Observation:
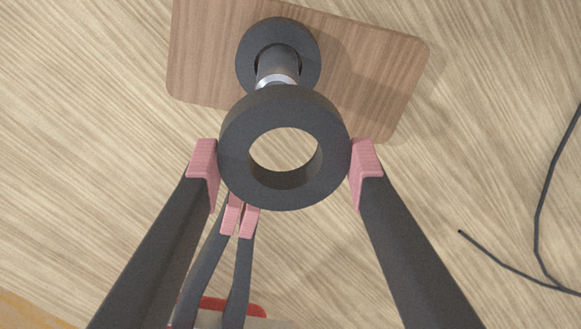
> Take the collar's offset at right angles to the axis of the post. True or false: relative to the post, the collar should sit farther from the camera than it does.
True
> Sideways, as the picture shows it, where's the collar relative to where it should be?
Too far right
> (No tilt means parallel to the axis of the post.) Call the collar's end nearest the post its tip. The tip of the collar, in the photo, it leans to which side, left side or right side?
left
